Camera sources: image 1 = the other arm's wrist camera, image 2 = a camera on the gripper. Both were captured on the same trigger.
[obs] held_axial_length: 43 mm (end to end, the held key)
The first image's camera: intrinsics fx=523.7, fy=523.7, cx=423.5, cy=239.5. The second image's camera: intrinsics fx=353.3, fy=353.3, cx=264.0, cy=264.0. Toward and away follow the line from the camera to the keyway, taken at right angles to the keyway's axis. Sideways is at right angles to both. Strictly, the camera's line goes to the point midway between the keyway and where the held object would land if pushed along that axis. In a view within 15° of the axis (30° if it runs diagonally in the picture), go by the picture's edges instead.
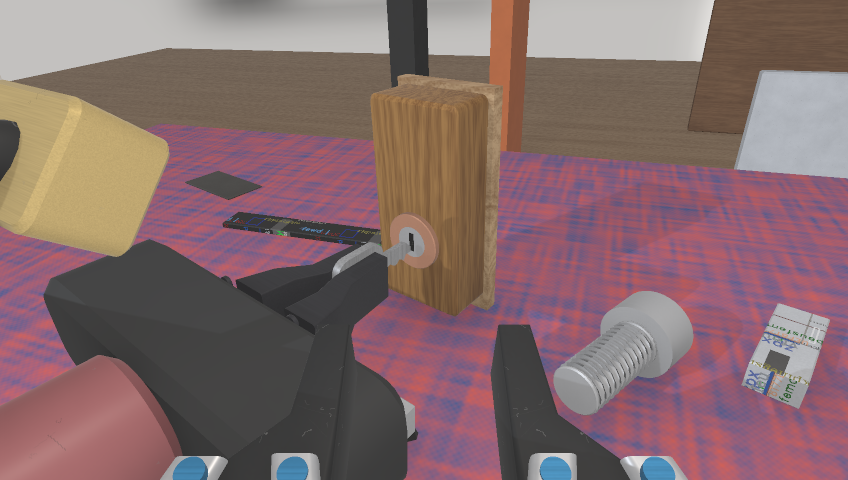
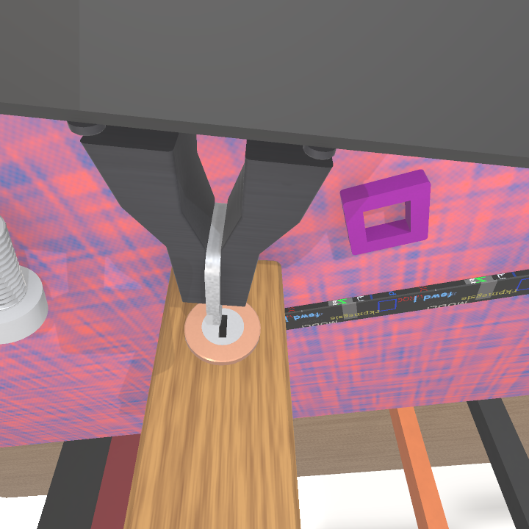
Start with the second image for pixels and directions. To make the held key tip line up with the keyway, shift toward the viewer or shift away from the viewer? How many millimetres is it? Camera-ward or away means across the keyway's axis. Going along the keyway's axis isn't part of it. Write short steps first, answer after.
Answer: The second image: tip at [217, 318], keyway at [223, 326]
The first image: tip at [408, 247], keyway at [411, 242]
Let g be the gap along the axis, d the offset away from the second image's camera, and s the offset to the right in the second image
s ≈ -1.8 mm
In the second image it looks 2.6 mm out along the axis: 0.5 g + 0.86 d + 0.01 s = 2.6
In the first image it looks 2.6 mm out along the axis: 0.74 g + 0.41 d + 0.53 s = 2.6
Solving: g = 4.6 mm, d = 0.4 mm
Answer: 0.4 mm toward
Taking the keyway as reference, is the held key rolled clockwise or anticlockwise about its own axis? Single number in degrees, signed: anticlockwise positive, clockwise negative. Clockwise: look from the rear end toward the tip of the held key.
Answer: -3
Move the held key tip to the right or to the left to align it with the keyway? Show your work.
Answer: Tip at [217, 318], keyway at [223, 326]
Gap along the axis ≈ 4.6 mm
Pushed straight in, it lands at [217, 325]
Its miss has a component of 5.1 px to the left
Scale that way ≈ 2.88 px/mm
Offset = 5.1 / 2.88 = 1.8 mm
Answer: Right
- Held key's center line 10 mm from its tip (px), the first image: [393, 257]
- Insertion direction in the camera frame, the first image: [0.61, -0.39, 0.69]
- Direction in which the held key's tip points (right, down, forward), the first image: [0.61, -0.39, 0.69]
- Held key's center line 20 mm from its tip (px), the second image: [217, 283]
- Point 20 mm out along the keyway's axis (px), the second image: [223, 292]
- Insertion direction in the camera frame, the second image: [-0.10, 0.64, 0.76]
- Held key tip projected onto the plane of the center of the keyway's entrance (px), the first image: [414, 243]
